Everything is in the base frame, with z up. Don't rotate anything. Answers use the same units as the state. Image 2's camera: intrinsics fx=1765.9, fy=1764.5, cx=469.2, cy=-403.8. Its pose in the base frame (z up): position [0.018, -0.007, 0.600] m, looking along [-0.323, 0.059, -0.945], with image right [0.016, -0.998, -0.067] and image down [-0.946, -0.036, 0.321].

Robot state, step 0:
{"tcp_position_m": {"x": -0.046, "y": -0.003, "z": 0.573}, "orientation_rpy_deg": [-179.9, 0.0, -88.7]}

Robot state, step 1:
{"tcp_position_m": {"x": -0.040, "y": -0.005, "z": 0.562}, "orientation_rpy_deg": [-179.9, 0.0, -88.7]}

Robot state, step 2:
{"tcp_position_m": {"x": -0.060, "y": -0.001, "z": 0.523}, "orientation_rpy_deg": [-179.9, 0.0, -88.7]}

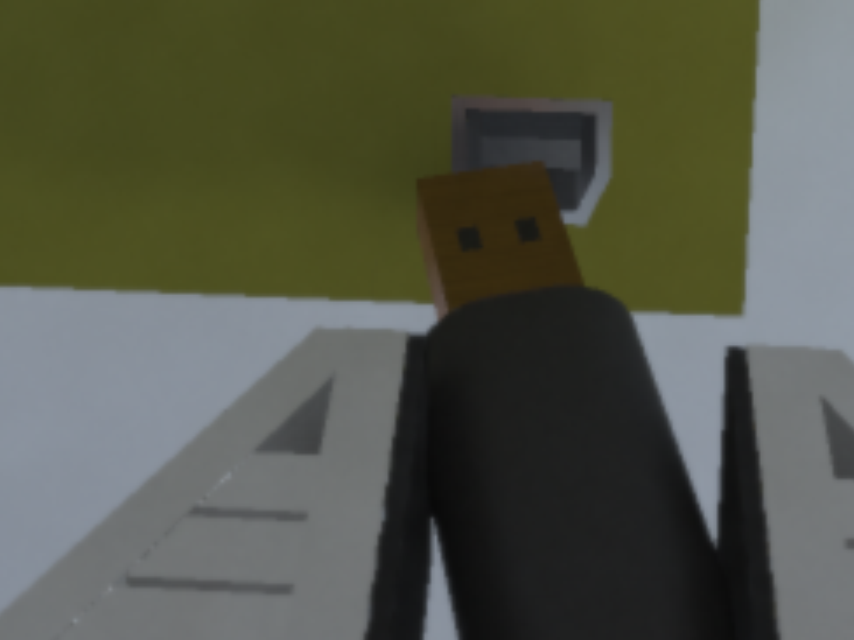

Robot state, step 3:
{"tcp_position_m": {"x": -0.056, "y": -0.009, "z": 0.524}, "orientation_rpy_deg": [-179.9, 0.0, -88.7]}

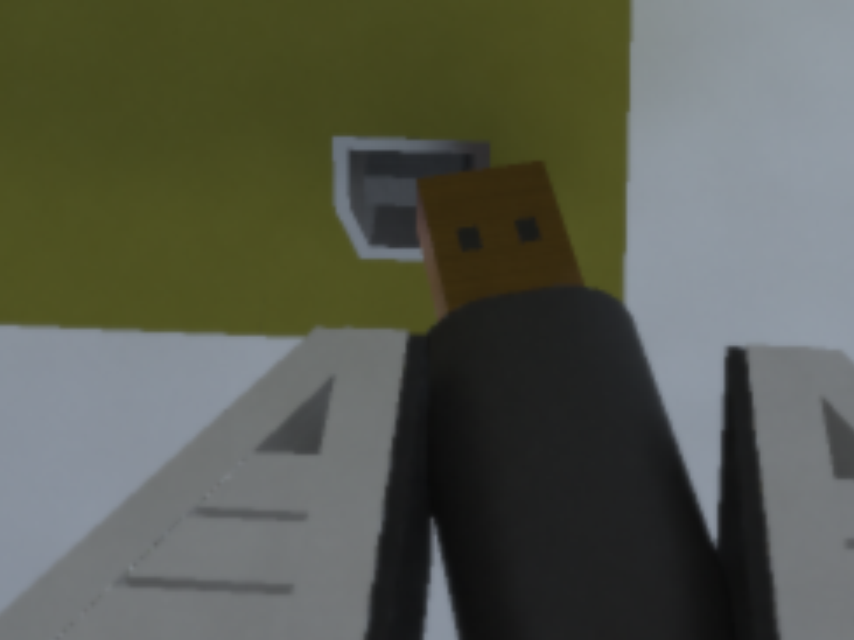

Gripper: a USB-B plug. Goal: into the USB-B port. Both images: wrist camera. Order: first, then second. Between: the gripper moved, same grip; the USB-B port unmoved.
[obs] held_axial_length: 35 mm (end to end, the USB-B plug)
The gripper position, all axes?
{"x": -0.056, "y": -0.009, "z": 0.524}
